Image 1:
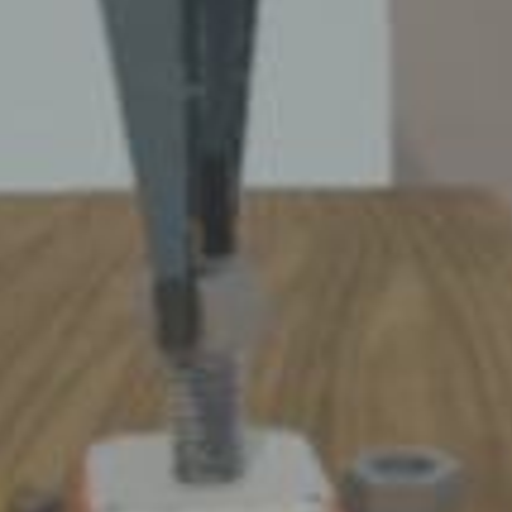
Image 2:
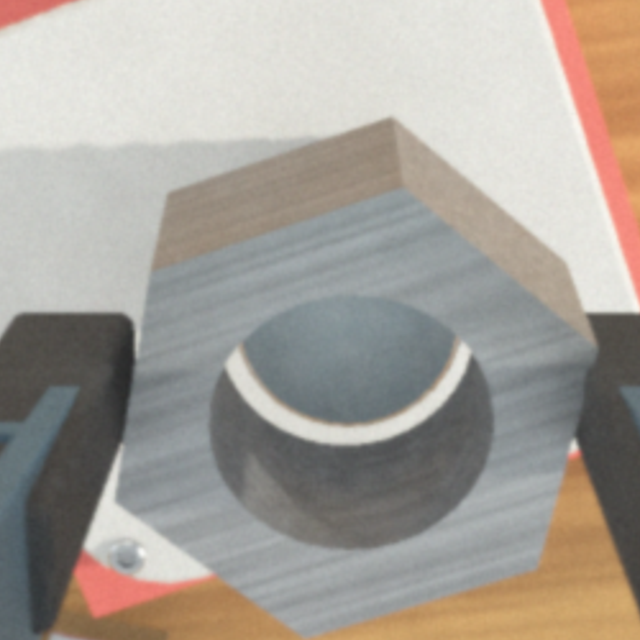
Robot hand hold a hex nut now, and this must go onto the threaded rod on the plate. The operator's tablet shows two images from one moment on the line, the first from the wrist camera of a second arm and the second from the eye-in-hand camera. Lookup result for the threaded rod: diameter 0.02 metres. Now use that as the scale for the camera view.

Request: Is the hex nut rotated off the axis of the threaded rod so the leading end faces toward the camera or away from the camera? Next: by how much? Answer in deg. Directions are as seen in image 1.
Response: toward, 1°
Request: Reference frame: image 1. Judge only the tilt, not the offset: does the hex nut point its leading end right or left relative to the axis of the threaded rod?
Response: right
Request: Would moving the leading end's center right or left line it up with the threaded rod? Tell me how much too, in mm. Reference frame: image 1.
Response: 0 mm
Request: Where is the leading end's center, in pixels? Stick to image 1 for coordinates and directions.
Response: [205, 337]
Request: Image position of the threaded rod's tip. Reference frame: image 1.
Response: [205, 351]
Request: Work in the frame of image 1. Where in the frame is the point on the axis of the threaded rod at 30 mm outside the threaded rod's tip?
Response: [202, 234]
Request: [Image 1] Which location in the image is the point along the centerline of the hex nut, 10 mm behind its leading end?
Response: [199, 299]
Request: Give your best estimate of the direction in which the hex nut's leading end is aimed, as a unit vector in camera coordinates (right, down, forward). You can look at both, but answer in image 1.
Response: [0.17, 0.96, 0.20]
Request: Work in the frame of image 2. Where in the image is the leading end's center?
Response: [346, 331]
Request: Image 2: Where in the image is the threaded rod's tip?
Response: [348, 320]
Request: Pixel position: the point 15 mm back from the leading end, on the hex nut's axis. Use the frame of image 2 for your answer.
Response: [350, 414]
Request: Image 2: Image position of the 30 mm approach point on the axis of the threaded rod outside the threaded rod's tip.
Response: [348, 442]
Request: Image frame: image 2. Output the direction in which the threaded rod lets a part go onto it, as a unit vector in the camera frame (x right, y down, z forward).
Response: [0.01, -0.29, 0.96]
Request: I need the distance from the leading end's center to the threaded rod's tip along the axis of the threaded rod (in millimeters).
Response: 4 mm
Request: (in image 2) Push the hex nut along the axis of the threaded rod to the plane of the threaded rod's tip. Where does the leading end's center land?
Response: [346, 319]
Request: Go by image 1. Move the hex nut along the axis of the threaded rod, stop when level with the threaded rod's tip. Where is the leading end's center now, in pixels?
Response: [205, 351]
